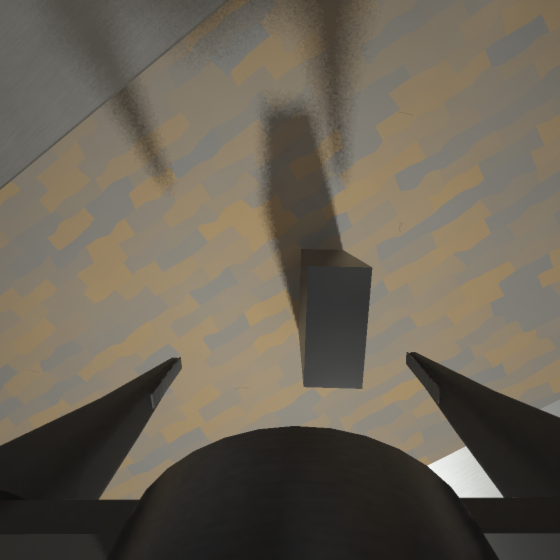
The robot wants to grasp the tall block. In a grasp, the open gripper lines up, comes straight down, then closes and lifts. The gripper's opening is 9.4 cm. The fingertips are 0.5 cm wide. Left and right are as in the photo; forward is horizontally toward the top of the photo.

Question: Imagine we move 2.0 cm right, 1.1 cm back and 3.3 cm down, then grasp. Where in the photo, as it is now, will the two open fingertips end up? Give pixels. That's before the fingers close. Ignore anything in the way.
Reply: (241, 352) and (419, 348)

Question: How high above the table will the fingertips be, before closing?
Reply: 3.3 cm

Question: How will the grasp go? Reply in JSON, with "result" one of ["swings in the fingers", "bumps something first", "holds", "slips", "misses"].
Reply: {"result": "holds"}

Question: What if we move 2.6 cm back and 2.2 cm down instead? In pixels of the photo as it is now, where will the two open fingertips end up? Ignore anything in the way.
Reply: (200, 387) and (384, 383)

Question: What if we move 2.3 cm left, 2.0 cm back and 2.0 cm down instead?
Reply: (152, 379) and (339, 375)
